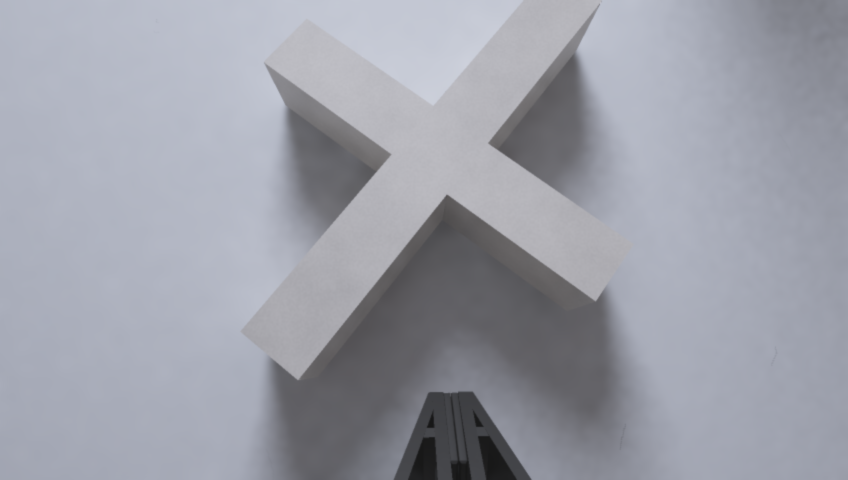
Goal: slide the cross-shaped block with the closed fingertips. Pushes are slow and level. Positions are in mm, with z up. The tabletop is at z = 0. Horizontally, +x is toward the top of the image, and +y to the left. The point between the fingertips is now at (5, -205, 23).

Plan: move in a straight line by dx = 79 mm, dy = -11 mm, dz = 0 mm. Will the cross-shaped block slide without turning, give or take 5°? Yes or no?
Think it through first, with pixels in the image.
The push goes from (450, 412) to (479, 168).
In the image, it goes mostly up.
The center of mass is at (438, 166). Projected to the push's height, it's at (439, 155).
The push's line passes right of the center of mass.
Pushing up, right of the center of mass, turns it counterclockwise.
Answer: No

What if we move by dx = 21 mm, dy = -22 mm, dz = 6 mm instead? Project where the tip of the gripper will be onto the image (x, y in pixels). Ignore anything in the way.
(525, 341)

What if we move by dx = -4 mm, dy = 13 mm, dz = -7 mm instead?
(406, 423)

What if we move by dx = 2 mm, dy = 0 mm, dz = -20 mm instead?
(445, 398)
